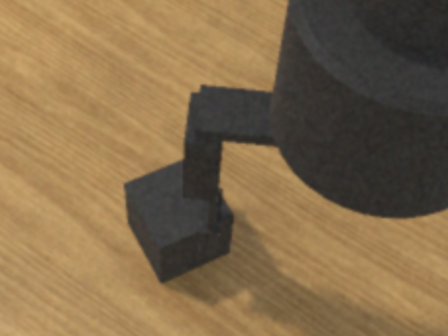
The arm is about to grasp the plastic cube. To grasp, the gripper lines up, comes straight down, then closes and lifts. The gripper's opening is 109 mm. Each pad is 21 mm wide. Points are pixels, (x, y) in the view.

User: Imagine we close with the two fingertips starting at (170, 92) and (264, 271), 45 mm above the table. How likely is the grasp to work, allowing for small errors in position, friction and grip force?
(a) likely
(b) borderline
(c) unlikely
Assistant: c
